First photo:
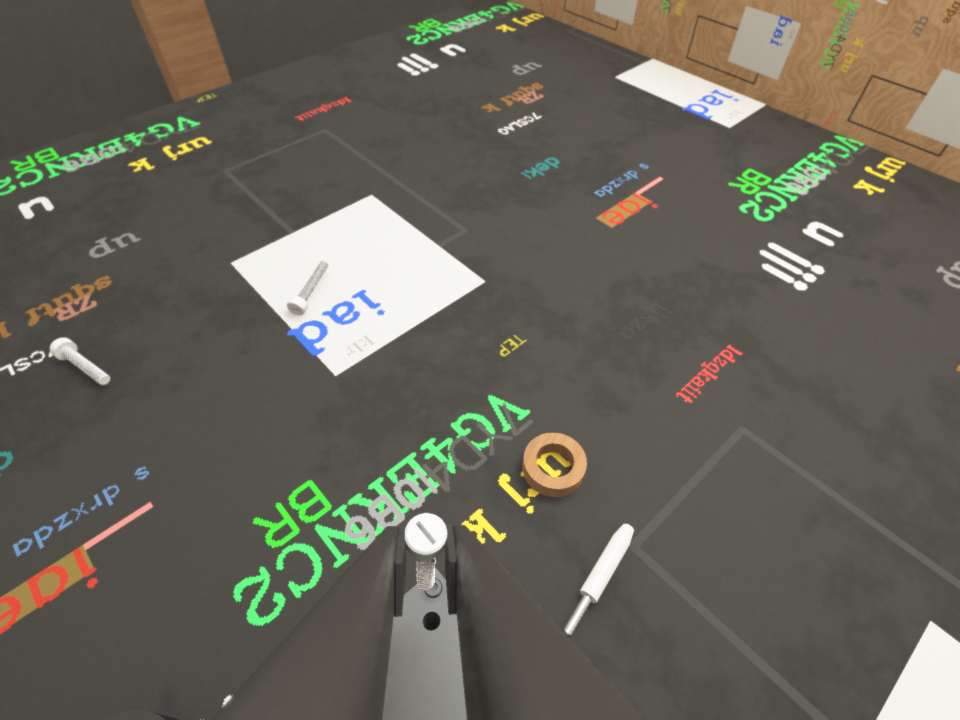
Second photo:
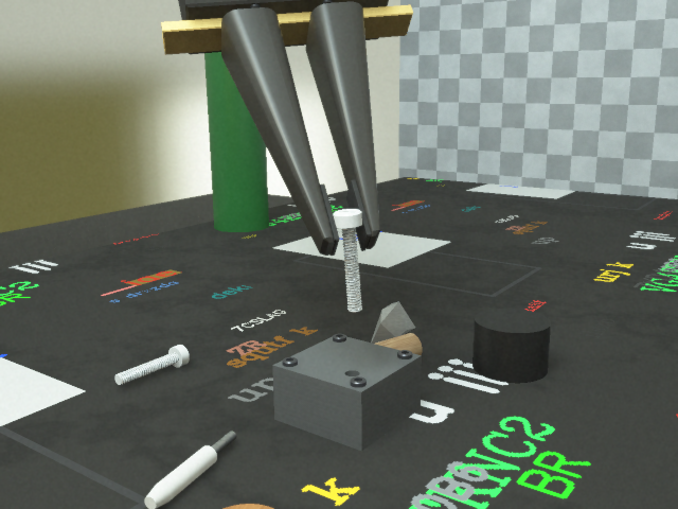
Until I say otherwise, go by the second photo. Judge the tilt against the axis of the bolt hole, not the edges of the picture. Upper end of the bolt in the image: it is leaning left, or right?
left
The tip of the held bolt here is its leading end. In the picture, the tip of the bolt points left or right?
right
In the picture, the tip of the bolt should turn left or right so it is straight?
left
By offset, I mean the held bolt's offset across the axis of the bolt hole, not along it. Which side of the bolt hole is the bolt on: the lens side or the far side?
the lens side
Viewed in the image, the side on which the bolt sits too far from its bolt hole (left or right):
Right
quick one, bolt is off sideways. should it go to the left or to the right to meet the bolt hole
to the left
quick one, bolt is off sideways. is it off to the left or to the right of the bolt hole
to the right
